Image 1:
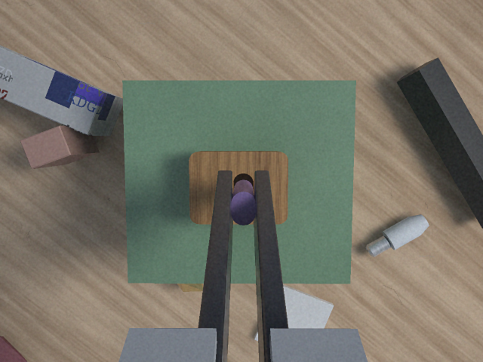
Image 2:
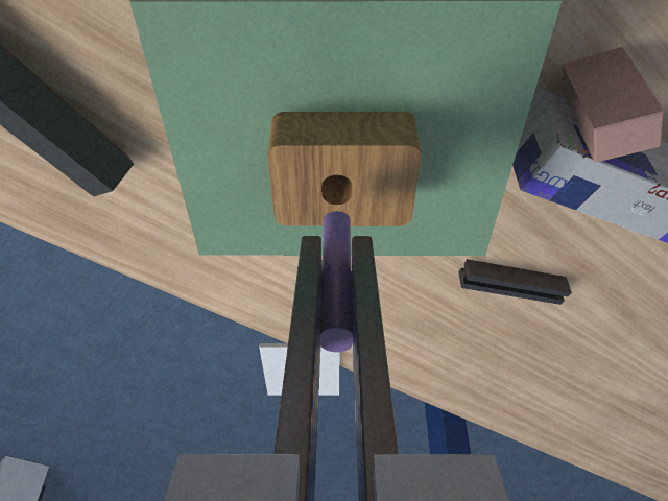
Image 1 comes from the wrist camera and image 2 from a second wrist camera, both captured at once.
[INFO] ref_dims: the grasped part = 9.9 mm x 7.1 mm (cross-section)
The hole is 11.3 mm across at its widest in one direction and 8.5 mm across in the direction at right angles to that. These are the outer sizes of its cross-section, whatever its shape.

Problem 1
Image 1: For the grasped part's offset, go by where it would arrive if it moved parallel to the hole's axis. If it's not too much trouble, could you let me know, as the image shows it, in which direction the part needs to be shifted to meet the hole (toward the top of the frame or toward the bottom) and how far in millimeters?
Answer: Toward the top of the frame, 0.7 mm
